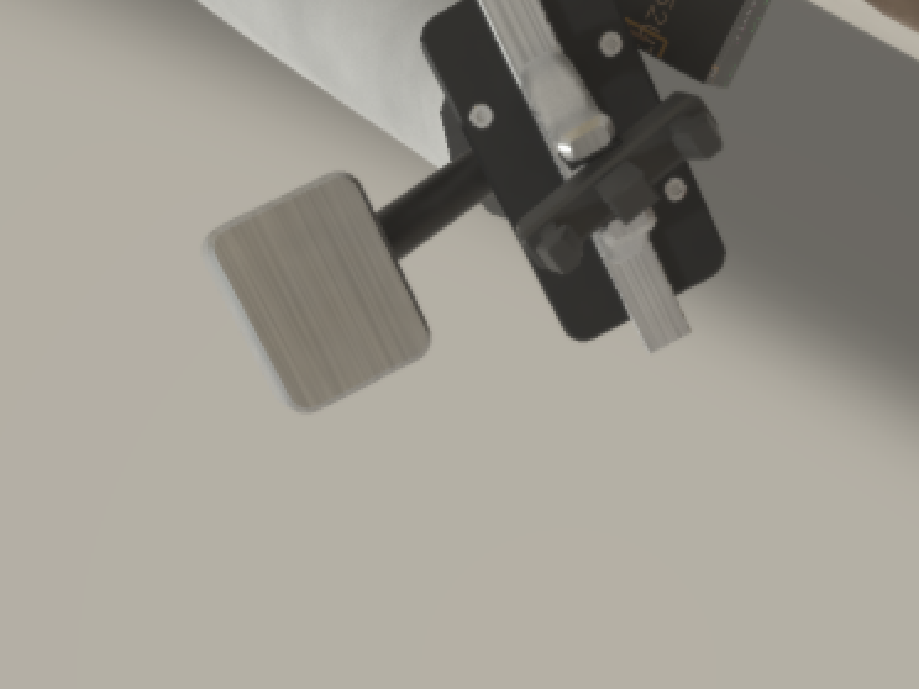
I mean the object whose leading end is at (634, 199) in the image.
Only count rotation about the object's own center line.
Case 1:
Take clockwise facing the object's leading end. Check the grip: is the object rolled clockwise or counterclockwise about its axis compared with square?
Counterclockwise
